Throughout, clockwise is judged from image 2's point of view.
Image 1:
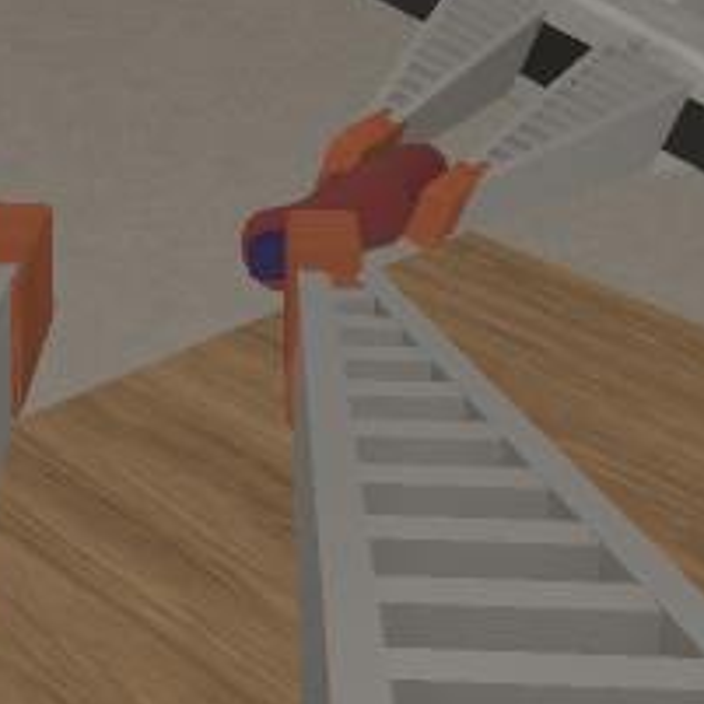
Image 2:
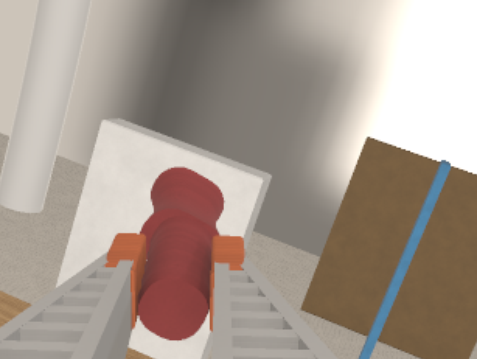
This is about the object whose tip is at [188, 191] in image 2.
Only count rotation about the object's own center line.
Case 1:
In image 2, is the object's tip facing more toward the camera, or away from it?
Away

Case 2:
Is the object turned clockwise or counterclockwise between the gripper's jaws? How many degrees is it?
Clockwise, 29.7°
